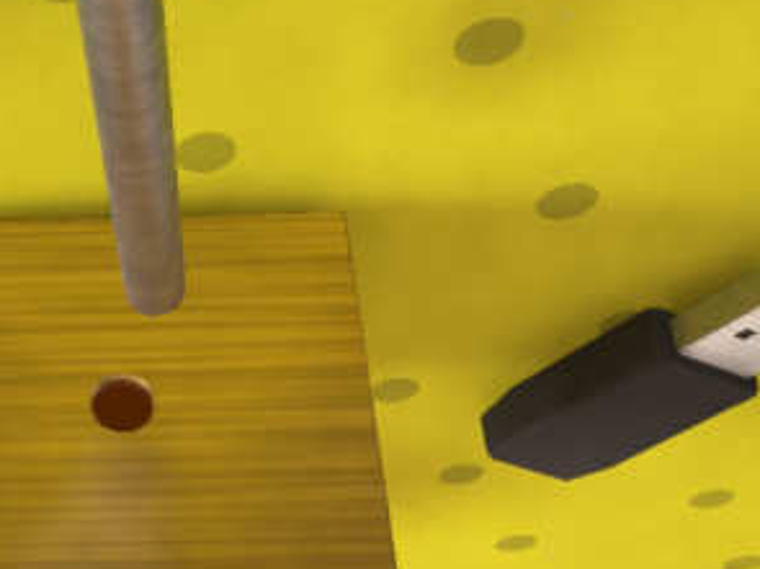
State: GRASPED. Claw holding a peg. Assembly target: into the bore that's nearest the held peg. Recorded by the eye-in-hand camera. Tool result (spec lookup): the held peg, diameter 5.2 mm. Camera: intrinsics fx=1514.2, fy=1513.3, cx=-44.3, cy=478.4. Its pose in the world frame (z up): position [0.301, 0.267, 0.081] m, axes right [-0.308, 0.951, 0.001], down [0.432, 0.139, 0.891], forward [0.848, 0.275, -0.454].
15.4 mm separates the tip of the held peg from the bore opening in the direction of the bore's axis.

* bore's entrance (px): [122, 403]
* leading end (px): [155, 290]
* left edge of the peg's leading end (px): [125, 288]
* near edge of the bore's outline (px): [119, 429]
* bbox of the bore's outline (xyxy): [92, 377, 153, 429]
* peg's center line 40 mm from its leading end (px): [121, 17]
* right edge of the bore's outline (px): [153, 406]
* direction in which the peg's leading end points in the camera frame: [0.18, 0.30, 0.94]
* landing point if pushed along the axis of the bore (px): [143, 381]
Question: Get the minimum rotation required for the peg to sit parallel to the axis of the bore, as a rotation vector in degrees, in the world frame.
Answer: [3, -8, -8]
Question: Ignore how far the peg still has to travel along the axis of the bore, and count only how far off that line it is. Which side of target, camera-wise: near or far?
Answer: Far.
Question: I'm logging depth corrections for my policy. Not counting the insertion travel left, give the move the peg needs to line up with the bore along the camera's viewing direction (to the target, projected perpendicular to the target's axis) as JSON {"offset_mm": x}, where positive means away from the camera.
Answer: {"offset_mm": -2.7}
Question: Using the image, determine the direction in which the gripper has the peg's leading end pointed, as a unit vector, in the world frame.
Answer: [0.87, 0.47, -0.15]
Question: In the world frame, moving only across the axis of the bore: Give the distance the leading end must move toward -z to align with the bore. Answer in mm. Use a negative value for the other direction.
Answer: -2.4
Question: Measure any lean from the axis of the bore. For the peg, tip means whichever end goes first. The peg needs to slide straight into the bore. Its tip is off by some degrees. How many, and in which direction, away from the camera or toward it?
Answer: 10.1 degrees, away from the camera.
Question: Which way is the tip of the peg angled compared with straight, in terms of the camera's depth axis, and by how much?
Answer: Away from the camera, 10.1°
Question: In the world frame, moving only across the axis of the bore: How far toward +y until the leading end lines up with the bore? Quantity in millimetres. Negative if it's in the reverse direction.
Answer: -2.0
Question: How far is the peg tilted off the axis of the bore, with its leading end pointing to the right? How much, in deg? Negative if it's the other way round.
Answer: 6.2
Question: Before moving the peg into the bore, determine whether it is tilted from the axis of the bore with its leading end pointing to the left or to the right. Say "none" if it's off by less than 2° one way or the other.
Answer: right
